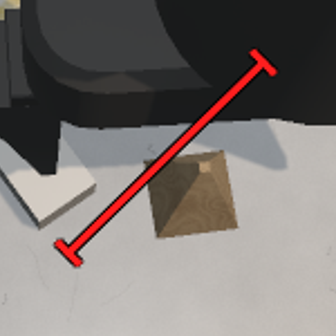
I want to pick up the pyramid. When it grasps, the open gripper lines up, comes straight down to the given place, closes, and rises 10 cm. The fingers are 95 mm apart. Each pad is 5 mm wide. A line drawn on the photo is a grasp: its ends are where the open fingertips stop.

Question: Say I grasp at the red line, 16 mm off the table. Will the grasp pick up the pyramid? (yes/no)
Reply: no
